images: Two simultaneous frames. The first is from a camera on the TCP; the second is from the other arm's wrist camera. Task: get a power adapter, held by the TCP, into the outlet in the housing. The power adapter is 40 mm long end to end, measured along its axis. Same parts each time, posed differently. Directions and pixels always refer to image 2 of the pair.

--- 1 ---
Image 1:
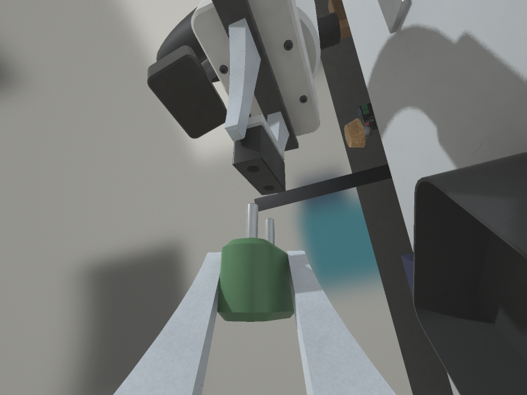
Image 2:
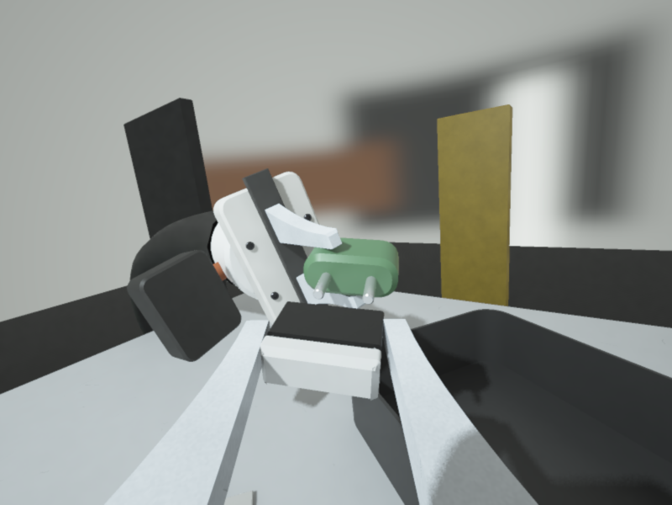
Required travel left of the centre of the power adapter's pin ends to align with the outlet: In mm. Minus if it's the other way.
0.2

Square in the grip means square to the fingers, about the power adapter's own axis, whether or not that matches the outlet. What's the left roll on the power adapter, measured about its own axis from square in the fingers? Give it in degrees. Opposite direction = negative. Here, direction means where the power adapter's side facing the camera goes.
-22

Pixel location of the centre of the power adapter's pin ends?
[342, 297]

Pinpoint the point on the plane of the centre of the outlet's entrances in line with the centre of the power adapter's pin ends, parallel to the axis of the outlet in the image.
[334, 322]

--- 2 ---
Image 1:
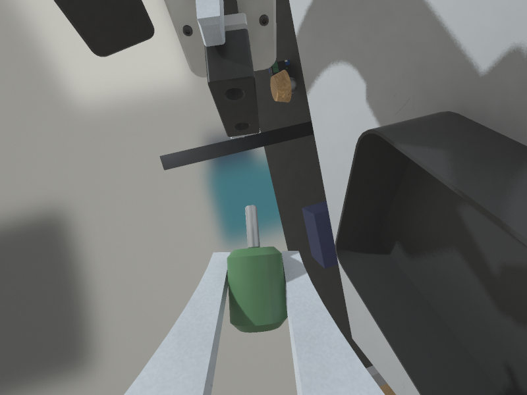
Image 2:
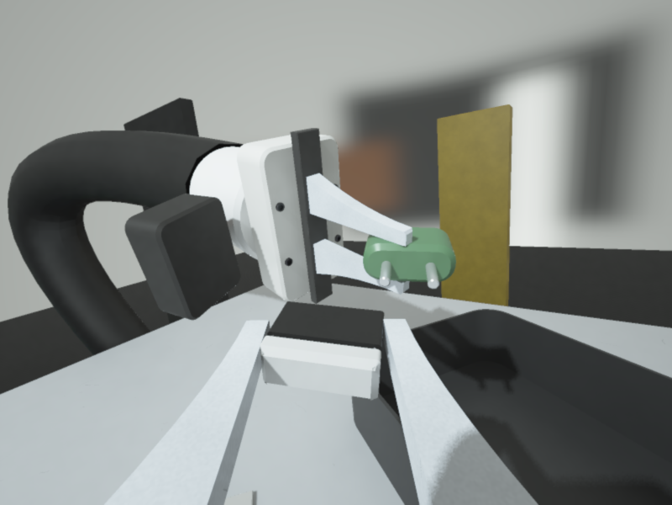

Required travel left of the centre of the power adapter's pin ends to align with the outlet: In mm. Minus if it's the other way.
24.6

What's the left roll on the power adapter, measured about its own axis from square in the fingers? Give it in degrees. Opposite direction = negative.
0

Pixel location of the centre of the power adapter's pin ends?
[408, 283]

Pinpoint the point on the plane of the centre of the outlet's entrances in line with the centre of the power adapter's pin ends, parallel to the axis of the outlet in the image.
[411, 328]

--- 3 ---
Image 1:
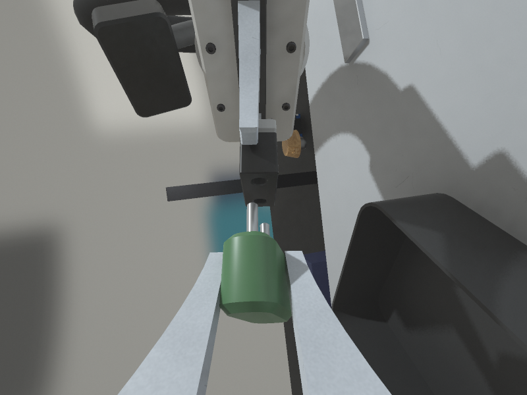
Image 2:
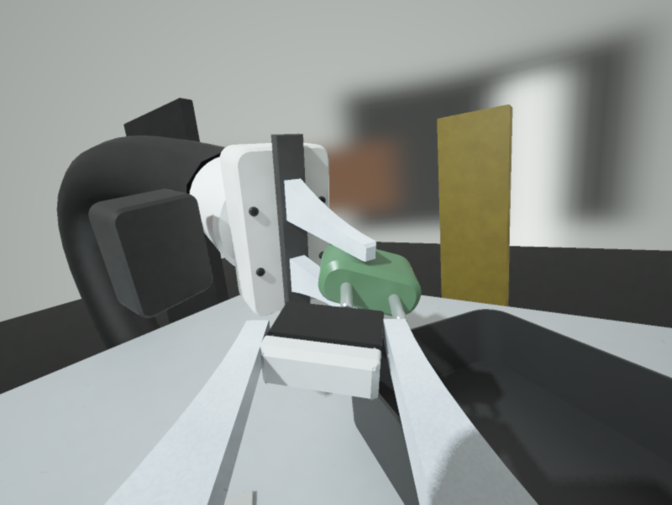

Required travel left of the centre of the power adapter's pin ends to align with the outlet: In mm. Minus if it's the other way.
12.4

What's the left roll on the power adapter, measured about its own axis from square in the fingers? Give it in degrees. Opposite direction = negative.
-15

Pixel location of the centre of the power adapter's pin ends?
[373, 316]

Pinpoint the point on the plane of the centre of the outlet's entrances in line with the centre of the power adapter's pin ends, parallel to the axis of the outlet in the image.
[372, 325]
